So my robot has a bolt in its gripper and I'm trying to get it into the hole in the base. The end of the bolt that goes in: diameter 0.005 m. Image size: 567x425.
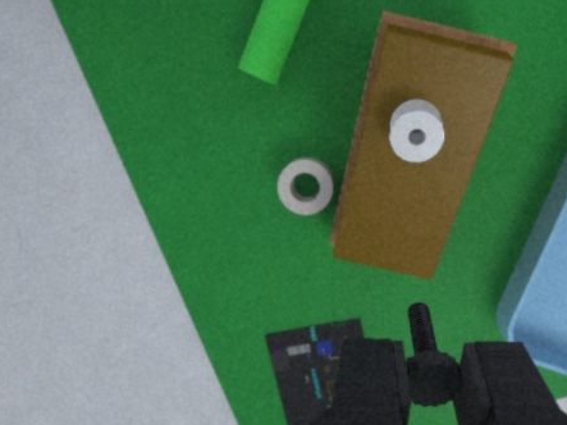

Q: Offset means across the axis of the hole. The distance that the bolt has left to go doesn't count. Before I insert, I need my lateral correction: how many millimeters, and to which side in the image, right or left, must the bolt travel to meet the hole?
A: 3 mm, right
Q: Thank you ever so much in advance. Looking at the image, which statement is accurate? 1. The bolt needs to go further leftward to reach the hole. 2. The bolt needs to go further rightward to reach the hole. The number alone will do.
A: 2
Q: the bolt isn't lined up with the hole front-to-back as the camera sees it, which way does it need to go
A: forward, toward the camera
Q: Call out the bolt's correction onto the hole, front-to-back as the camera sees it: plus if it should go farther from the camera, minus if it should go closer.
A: -7 mm
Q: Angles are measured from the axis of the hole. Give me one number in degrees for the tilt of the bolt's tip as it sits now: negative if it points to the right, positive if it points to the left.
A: +5°
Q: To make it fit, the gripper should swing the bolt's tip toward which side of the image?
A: Right
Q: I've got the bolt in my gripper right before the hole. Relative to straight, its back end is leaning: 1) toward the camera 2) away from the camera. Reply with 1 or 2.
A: 2
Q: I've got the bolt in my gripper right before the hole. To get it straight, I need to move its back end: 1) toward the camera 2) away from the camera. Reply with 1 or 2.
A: 1
